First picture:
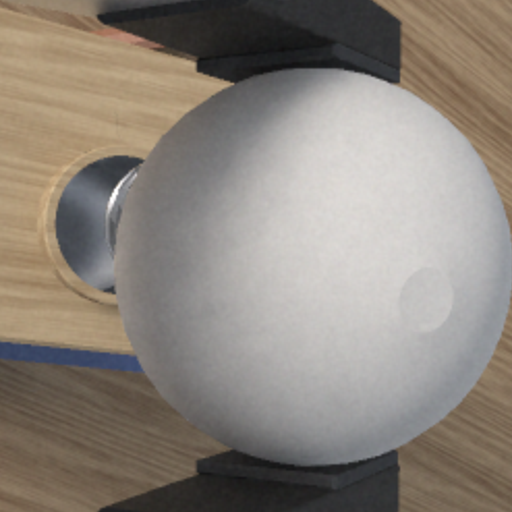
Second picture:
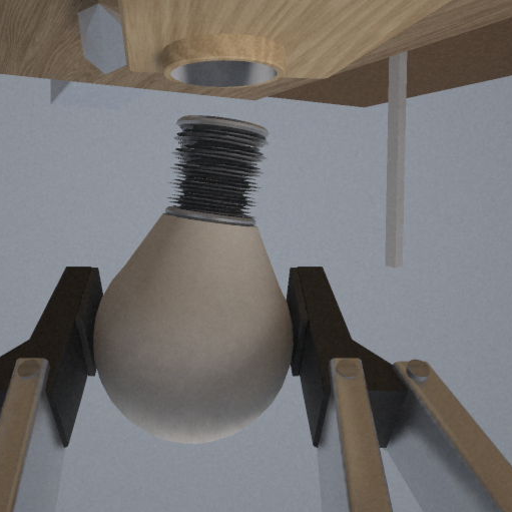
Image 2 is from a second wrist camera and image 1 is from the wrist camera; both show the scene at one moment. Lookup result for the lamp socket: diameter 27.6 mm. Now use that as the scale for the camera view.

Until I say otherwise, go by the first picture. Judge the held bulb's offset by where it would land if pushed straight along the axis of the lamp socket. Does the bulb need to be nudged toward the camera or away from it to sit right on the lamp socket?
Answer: Toward it

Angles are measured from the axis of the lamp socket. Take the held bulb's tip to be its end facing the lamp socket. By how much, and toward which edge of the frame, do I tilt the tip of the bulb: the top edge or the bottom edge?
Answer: 8° toward the bottom edge

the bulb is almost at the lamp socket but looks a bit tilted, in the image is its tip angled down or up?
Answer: its tip is angled up.

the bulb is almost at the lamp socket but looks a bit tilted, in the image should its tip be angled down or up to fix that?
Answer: its tip should be angled down.

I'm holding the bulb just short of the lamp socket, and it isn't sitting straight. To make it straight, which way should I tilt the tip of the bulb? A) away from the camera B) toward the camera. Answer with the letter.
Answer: B
